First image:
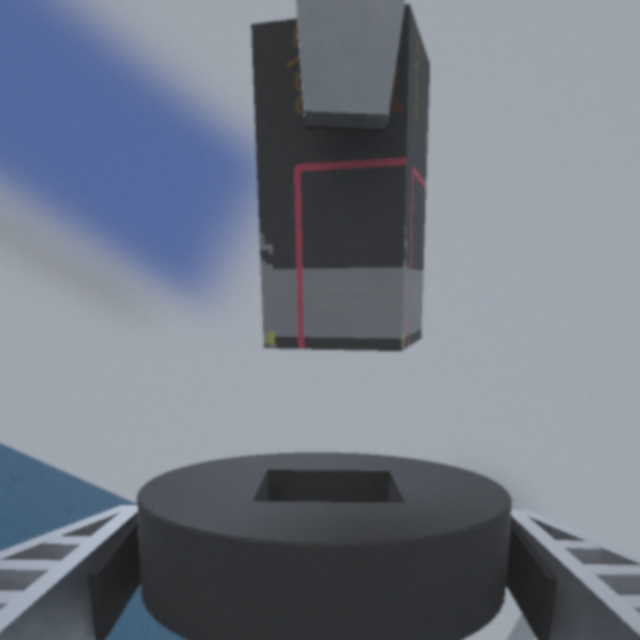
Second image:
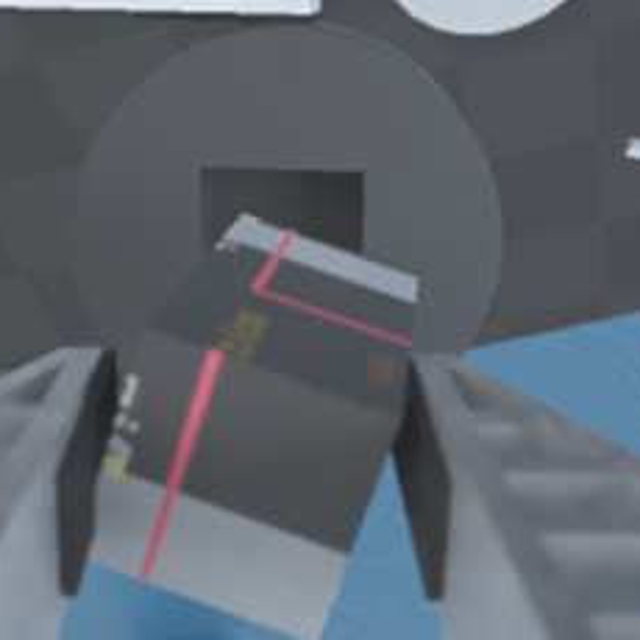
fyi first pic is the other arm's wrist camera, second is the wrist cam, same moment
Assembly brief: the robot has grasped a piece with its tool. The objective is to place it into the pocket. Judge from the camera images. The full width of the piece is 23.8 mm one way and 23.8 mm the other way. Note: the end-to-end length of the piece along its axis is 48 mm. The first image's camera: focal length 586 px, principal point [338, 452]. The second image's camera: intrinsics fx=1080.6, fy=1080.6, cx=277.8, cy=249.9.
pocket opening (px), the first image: [328, 484]
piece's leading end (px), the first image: [348, 343]
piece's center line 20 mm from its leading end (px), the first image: [348, 227]
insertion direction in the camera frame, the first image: [-0.02, 0.98, 0.18]
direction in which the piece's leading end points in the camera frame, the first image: [0.01, 0.96, 0.27]
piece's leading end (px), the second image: [302, 326]
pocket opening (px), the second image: [280, 249]
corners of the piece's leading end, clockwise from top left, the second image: [244, 213], [418, 274], [359, 435], [192, 375]
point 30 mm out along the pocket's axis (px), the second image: [267, 311]
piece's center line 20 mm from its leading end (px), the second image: [279, 379]
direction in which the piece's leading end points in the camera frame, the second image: [0.15, -0.24, 0.96]
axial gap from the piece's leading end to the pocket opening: 25.6 mm
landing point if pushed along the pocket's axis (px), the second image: [308, 271]
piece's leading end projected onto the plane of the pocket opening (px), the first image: [345, 479]
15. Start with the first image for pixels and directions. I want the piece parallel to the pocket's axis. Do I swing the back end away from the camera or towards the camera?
away
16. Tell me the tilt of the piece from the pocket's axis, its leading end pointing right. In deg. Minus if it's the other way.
+1.2
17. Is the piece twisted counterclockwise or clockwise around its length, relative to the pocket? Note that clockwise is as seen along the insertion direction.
clockwise
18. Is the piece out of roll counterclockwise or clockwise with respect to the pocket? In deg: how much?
16.3° clockwise
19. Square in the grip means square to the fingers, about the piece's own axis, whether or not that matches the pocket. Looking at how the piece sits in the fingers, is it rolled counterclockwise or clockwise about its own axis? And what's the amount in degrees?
16.5° clockwise
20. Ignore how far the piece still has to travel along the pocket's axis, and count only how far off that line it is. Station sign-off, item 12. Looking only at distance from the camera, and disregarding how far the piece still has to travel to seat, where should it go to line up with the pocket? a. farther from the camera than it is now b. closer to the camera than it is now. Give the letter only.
b
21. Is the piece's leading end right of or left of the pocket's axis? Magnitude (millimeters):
3.2 mm right
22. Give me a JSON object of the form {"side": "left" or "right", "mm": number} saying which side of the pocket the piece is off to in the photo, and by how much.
{"side": "right", "mm": 3.2}
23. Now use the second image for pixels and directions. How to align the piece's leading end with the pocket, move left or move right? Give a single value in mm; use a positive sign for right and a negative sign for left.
-4.8
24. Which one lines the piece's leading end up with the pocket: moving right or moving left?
left
